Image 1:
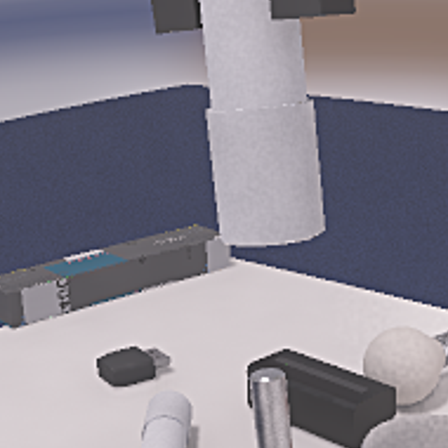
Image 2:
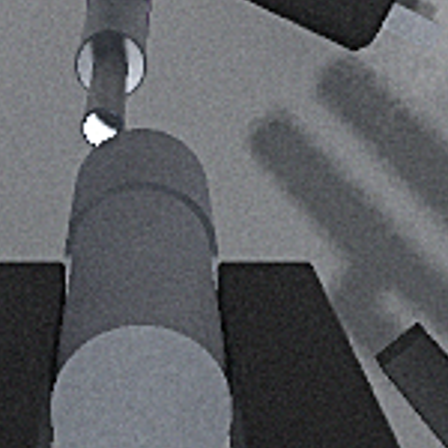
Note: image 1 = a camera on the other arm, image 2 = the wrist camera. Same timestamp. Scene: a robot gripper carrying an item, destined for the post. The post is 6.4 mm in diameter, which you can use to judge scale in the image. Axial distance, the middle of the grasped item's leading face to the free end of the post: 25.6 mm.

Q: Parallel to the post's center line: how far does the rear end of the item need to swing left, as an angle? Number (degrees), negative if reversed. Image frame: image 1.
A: 0
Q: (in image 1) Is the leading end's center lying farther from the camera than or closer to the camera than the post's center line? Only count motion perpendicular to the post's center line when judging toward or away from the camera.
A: closer
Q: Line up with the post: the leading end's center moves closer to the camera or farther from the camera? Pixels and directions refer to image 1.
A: farther
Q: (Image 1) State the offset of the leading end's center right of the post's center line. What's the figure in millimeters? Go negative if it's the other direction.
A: 4
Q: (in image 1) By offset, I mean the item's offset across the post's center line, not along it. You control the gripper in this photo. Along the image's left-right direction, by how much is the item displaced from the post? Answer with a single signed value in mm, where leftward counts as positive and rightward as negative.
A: -4 mm
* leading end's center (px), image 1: (272, 234)
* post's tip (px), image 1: (266, 373)
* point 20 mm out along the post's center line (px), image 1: (254, 263)
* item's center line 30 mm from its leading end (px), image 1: (254, 54)
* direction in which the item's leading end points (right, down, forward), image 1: [0.10, 0.91, 0.39]
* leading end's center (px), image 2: (141, 192)
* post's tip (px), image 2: (103, 128)
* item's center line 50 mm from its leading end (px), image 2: (141, 370)
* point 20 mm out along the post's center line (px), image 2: (98, 169)
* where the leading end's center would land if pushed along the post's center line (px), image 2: (141, 136)
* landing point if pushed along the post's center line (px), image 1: (287, 380)
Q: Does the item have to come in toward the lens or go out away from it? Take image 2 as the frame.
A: in
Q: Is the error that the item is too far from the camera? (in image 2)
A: Yes
